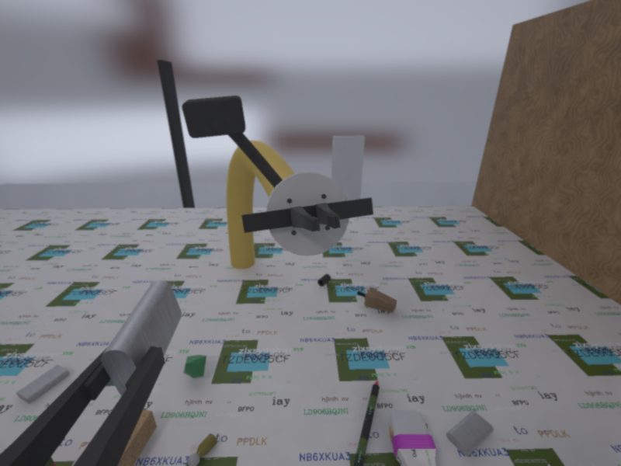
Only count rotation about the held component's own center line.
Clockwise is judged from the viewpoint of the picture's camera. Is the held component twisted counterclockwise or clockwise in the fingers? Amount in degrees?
counterclockwise, 8 degrees
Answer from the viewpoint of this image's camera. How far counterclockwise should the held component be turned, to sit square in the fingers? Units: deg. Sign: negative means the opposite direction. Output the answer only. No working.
-8
